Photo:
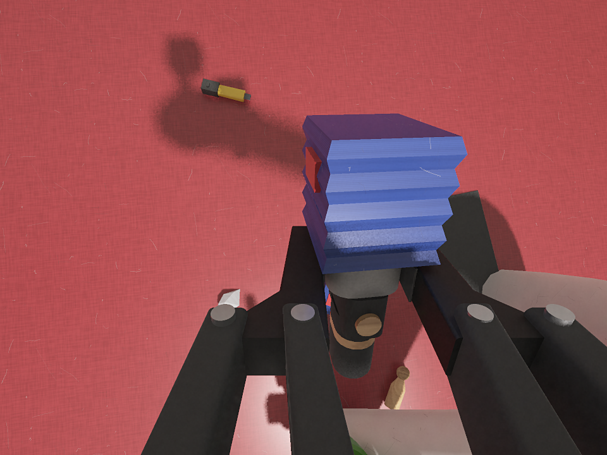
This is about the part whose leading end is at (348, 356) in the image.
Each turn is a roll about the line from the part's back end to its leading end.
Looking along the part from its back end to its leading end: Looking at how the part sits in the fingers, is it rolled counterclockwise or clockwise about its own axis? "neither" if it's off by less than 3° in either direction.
Counterclockwise

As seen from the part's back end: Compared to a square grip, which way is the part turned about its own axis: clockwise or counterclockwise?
Counterclockwise

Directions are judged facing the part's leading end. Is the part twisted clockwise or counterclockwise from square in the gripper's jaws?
Clockwise
